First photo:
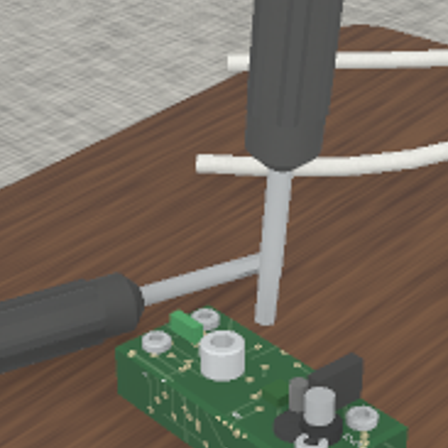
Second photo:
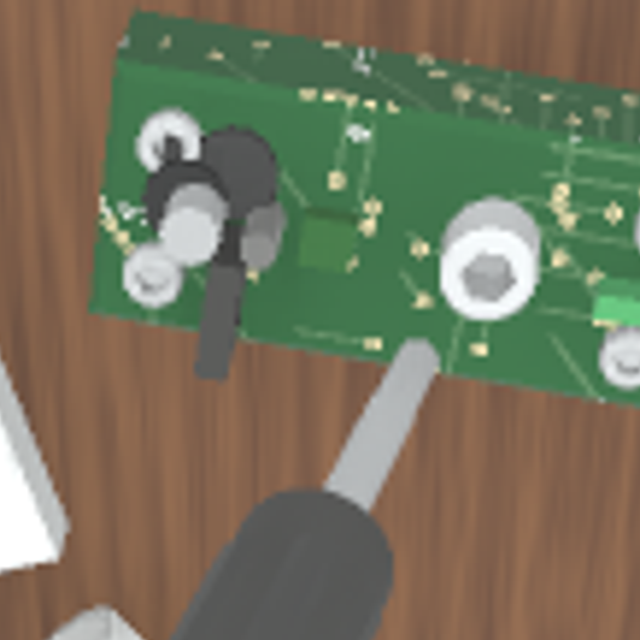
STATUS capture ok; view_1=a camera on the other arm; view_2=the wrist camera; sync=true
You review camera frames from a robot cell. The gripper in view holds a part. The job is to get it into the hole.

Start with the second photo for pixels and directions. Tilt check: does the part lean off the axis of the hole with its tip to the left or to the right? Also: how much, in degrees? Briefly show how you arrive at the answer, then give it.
Tip at (417, 359)
30 mm back along its center line: (329, 532)
If it were straight, that would be at (389, 563)
The difference has a component of 62.4 px to the left
At about 13.65 px/mm, that's 62.4 / 13.65 = 4.6 mm
Its back end leans asin(4.6 / 30) = 9° that way, so its tip points to the right
So: Right, 9°
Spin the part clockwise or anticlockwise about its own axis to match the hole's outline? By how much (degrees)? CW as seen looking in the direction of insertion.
Unclear from this view: probably between 29° clockwise and 2° anticlockwise. I'd look again from closer, or from another side.
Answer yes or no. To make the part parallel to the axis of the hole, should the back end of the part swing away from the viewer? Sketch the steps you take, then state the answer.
Tip at (417, 359)
30 mm back along its center line: (329, 532)
If it were straight, that would be at (389, 563)
The difference has a component of 22.8 px toward the viewer
At about 11.77 px/mm, that's 22.8 / 11.77 = 1.9 mm
Its back end leans asin(1.9 / 30) = 4° that way, so its tip points away from the viewer
So: Yes
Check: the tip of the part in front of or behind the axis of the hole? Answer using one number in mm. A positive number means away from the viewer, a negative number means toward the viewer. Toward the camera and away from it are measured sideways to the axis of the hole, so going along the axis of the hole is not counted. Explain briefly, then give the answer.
The second photo: tip at (417, 359), hole at (487, 277)
The first photo: tip at (265, 319), hole at (222, 341)
Let g be the gap along the axis, d the offset away from the second photo's camera, and s the offset to the right in the second photo
s ≈ -4.9 mm
In the second photo it looks 6.6 mm out along the axis: 0.45 g + 0.89 d + 0.02 s = 6.6
In the first photo it looks 3.5 mm out along the axis: 0.84 g + 0.38 d + 0.38 s = 3.5
Solving: g = 3.9 mm, d = 5.6 mm
So: 5.6
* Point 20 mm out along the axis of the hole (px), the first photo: (221, 237)
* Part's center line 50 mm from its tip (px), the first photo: (292, 51)
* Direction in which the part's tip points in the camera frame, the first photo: [-0.02, 0.63, 0.78]
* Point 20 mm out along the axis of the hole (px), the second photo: (474, 403)
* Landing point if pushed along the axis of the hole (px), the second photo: (420, 336)
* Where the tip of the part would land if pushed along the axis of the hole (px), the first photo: (264, 338)
